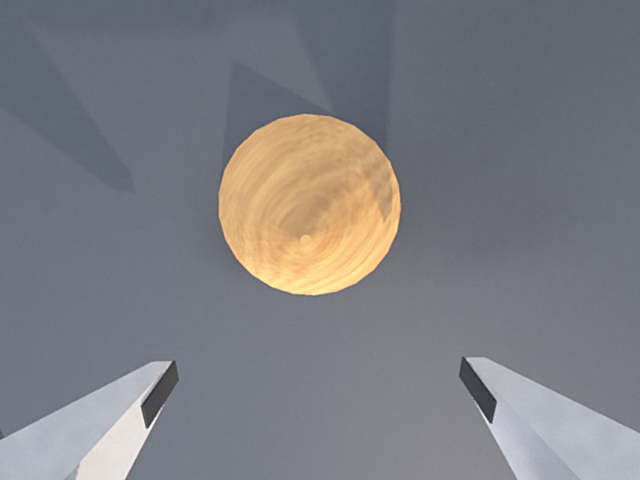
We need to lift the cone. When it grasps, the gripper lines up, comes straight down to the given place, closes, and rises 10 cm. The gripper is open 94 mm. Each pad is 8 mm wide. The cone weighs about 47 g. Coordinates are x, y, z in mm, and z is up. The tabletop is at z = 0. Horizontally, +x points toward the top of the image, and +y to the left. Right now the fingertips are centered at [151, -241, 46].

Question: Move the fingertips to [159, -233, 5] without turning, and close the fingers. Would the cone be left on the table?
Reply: Yes.

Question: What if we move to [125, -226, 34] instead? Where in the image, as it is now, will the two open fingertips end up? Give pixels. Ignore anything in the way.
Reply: [163, 403] and [399, 400]

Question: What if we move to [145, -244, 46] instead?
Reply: [188, 384] and [465, 381]

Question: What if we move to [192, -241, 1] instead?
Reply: [212, 221] and [423, 219]
